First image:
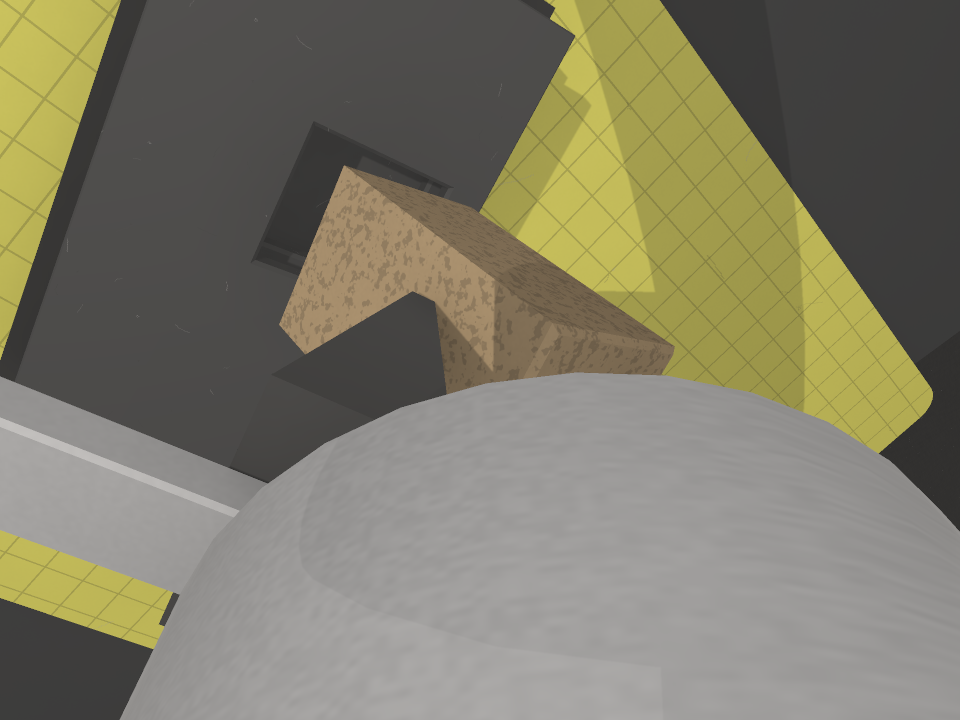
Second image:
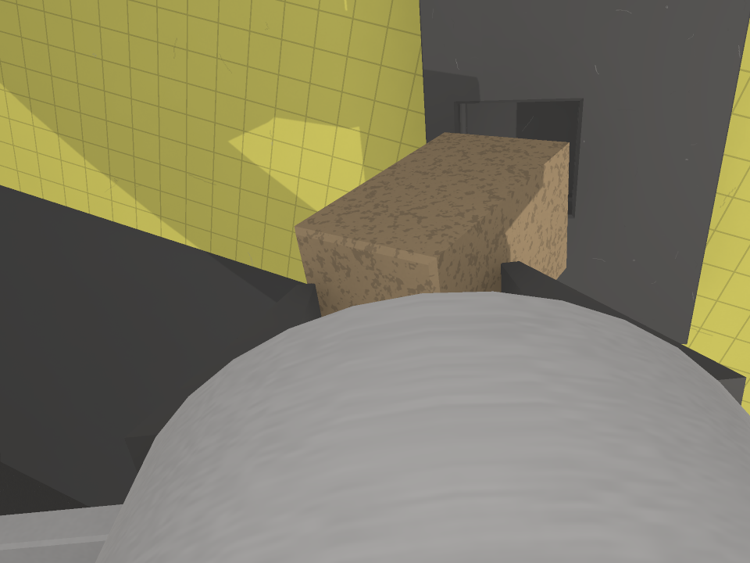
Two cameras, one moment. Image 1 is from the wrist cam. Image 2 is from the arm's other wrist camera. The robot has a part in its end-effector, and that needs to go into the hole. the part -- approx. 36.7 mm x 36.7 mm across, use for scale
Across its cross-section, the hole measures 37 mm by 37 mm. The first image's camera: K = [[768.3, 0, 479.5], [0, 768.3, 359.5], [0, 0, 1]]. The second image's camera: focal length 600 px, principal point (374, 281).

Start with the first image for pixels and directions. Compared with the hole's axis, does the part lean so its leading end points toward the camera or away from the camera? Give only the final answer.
toward
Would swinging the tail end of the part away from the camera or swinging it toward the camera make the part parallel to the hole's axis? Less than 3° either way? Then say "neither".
toward
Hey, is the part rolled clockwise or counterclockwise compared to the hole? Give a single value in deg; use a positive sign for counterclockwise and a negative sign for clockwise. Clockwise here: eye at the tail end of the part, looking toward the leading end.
2
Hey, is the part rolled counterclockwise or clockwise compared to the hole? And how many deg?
counterclockwise, 2°
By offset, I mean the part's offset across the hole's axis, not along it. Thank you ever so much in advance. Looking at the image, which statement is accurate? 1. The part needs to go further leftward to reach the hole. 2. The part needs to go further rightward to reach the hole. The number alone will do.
1
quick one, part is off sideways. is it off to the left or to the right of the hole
to the right
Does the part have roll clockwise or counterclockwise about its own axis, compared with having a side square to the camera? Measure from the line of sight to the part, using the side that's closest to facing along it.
counterclockwise
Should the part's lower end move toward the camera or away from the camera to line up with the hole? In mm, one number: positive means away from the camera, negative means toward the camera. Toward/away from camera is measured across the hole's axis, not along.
1.3
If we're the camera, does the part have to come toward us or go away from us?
away from us
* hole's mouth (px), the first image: (353, 225)
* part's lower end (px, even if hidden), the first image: (376, 260)
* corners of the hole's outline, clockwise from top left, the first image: (315, 126), (449, 189), (386, 309), (255, 261)
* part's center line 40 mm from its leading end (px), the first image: (482, 353)
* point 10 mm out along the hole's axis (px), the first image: (360, 239)
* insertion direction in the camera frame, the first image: [-0.29, -0.50, 0.81]
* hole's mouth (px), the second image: (515, 161)
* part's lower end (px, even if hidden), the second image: (506, 197)
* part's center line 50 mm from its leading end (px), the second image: (410, 282)
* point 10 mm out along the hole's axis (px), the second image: (512, 171)
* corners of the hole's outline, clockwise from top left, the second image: (457, 104), (579, 101), (571, 215), (459, 212)
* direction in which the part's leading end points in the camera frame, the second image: [0.59, -0.48, 0.64]
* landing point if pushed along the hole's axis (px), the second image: (515, 167)
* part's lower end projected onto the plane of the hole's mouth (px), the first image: (357, 218)
